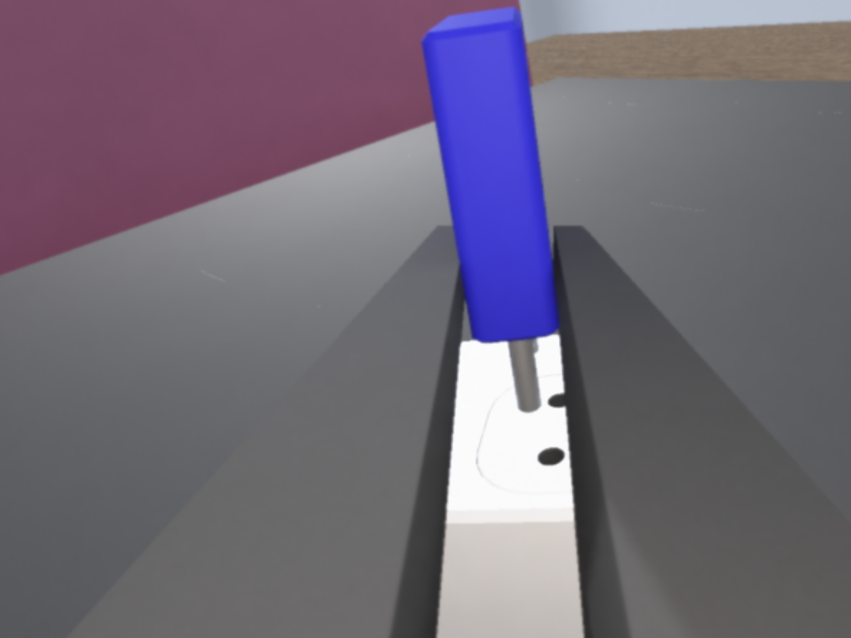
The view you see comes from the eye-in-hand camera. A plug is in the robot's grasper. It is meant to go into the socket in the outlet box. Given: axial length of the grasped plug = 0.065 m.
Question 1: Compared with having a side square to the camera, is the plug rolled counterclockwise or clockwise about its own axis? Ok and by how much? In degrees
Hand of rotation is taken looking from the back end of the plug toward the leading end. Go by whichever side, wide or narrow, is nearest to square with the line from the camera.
clockwise, 4°

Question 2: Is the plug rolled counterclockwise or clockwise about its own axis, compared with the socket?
counterclockwise

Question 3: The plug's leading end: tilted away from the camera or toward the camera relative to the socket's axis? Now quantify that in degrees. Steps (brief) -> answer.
If it were straight, the plug would be seen about 57° from end-on
It's seen about 59° from end-on
Its back end leans 59 - 57 = 2° away from the camera, so its leading end points toward the camera
=> toward, 2°

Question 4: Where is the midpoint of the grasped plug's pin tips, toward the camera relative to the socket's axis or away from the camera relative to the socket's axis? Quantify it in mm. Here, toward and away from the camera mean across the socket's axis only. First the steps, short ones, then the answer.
Leading end at (529, 378), socket at (555, 426)
Gap along the axis ≈ 23.5 mm
Pushed straight in, it lands at (549, 481)
Its miss has a component of 52.0 px toward the camera
Scale that way ≈ 3.18 px/mm
Offset = 52.0 / 3.18 = 16.4 mm
=> toward, 16.4 mm

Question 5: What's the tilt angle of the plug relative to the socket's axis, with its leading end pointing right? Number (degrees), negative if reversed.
-2

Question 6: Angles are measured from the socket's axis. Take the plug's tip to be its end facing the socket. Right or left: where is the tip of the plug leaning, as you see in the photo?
left

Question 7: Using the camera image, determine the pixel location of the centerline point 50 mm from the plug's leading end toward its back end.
(489, 110)

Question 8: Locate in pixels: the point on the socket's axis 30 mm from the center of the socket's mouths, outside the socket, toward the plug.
(533, 303)

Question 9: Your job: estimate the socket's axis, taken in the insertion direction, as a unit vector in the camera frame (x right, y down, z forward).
[0.17, 0.92, 0.34]

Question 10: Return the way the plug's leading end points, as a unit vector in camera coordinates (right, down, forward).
[0.14, 0.94, 0.31]

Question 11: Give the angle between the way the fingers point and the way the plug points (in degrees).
96°

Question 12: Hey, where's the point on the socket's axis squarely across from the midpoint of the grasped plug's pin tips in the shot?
(538, 331)

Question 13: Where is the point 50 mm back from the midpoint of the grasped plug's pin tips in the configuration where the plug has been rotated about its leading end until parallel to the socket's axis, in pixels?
(478, 113)
